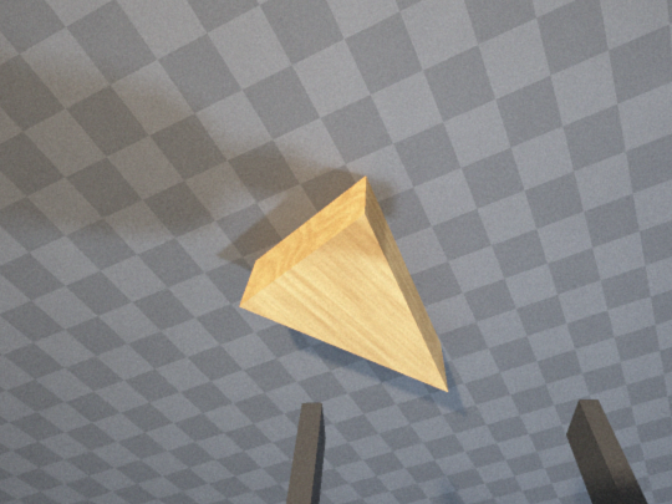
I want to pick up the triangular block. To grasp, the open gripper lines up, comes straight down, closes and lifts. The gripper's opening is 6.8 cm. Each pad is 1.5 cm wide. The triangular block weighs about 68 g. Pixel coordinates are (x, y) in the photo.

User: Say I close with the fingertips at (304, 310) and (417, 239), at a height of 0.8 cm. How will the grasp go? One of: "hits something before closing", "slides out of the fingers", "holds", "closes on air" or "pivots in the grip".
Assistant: holds
